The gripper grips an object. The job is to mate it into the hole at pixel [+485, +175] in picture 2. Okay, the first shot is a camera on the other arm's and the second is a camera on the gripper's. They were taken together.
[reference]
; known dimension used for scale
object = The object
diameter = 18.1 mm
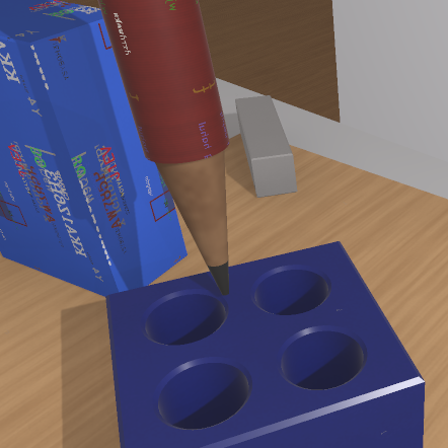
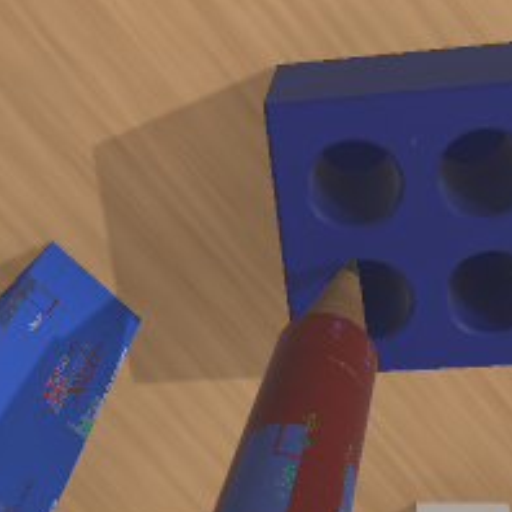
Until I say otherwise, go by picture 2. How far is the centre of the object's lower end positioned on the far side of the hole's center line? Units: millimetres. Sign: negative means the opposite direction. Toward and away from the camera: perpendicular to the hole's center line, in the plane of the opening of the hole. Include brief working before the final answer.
Picture 2: leading end at [352, 261], hole at [485, 175]
Picture 1: leading end at [225, 293], hole at [322, 356]
Let g be the gap along the axis, d the offset away from picture 2's camera, and s the offset to the right in picture 2
s ≈ -29.7 mm
In picture 2 it looks 8.3 mm out along the axis: 0.34 g + 0.92 d + 0.19 s = 8.3
In picture 1 it looks 18.8 mm out along the axis: 0.71 g - 0.2 d - 0.68 s = 18.8
Solving: g = 2.1 mm, d = 14.4 mm
Answer: 14.4
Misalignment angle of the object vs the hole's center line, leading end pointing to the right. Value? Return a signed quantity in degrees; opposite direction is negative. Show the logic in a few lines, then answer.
Leading end at [352, 261]
50 mm back along its center line: [315, 393]
If it were straight, that would be at [349, 387]
The difference has a component of 34.7 px to the left
At about 6.09 px/mm, that's 34.7 / 6.09 = 5.7 mm
Its back end leans asin(5.7 / 50) = 7° that way, so its leading end points to the right
Answer: 7
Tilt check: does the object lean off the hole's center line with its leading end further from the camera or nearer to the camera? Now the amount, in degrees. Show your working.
Leading end at [352, 261]
50 mm back along its center line: [315, 393]
If it were straight, that would be at [349, 387]
The difference has a component of 3.7 px further from the camera
At about 5.47 px/mm, that's 3.7 / 5.47 = 0.7 mm
Its back end leans asin(0.7 / 50) = 1° that way, so its leading end points nearer to the camera
Answer: Nearer, 1 deg
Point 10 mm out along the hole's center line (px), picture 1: [318, 324]
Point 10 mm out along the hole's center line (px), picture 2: [491, 191]
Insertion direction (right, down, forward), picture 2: [0.12, -0.28, 0.95]
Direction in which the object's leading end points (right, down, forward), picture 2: [0.22, -0.30, 0.93]
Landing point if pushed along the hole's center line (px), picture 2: [352, 257]
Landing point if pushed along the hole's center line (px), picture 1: [227, 300]
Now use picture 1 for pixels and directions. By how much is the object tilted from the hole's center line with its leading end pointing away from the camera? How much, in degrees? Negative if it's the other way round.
-6
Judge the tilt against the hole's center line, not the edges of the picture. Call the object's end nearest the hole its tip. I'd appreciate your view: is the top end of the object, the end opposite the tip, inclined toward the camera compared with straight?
No
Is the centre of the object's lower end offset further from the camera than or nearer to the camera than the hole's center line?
Further
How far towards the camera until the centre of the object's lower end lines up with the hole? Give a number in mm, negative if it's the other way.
26.4
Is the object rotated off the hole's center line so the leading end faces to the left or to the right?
Right
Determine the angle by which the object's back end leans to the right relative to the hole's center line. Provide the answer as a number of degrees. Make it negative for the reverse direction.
-2
